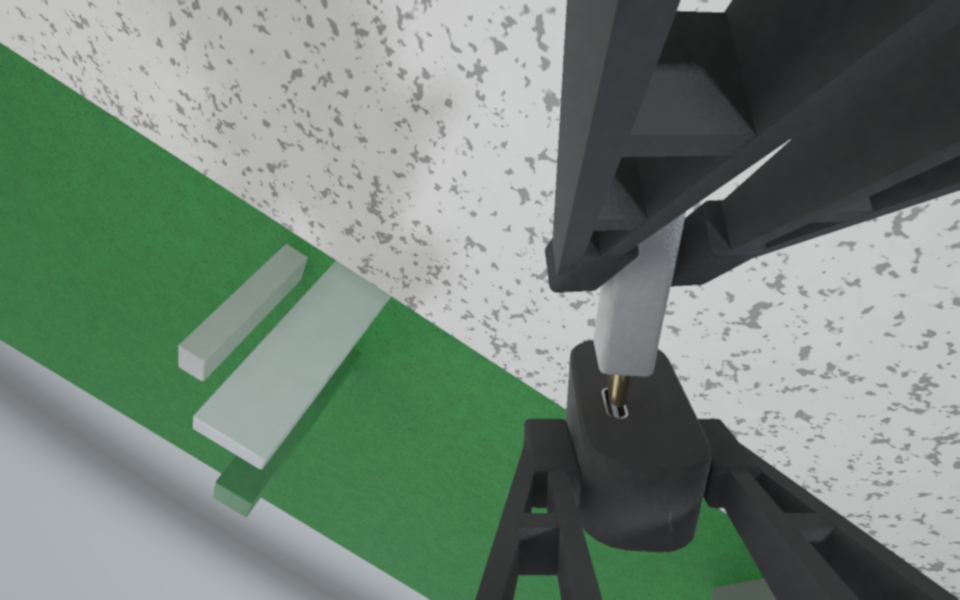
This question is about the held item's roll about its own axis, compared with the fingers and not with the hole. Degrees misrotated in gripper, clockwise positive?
+14°
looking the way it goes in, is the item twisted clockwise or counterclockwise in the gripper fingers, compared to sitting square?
clockwise
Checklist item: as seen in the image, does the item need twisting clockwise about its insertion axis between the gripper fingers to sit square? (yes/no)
No
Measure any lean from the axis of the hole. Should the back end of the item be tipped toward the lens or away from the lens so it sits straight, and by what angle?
Away from the lens, 3°
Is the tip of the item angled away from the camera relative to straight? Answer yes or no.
yes
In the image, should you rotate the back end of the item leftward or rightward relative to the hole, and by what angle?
Leftward, 3°
